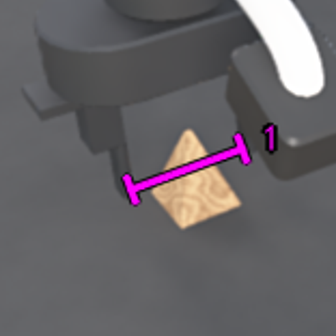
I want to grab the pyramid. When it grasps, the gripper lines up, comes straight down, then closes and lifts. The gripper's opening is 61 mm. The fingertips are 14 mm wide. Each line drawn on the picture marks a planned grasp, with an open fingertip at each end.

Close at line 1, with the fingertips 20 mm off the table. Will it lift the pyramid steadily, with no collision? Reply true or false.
true
